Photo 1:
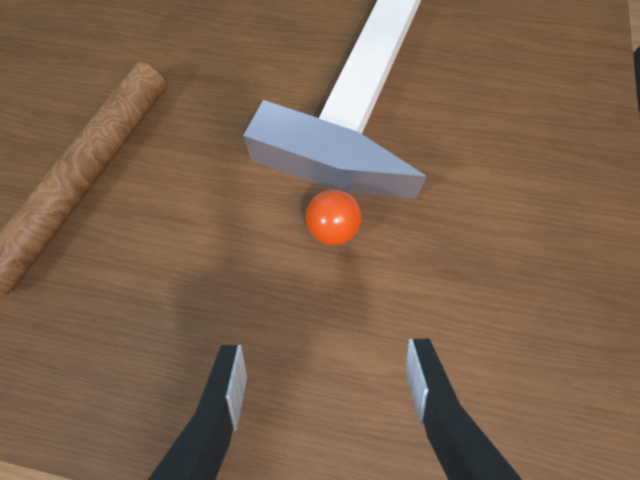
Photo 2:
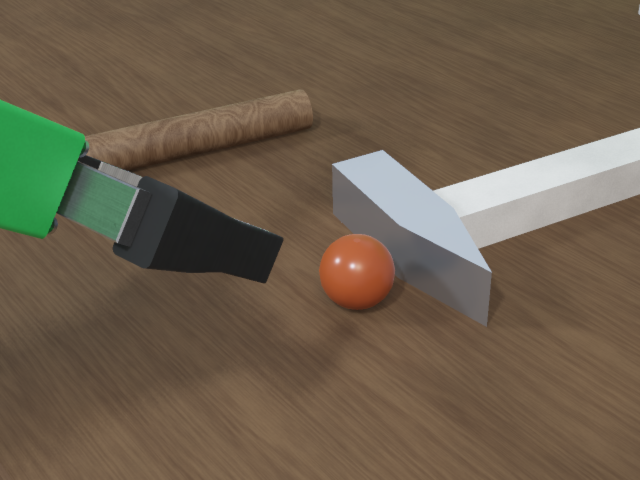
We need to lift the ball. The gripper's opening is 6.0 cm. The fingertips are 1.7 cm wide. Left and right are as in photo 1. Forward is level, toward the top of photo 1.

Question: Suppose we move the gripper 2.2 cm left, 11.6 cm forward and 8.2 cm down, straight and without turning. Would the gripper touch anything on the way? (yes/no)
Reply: yes

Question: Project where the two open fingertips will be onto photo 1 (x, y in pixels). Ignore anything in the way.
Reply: [247, 188] and [337, 184]

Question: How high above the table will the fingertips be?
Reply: 0.2 cm

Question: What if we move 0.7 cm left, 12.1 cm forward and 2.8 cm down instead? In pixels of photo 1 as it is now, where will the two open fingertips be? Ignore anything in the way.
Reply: [256, 132] and [366, 128]

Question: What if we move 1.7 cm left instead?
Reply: [199, 361] and [362, 355]

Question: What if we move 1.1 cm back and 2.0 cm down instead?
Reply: [252, 393] and [399, 388]
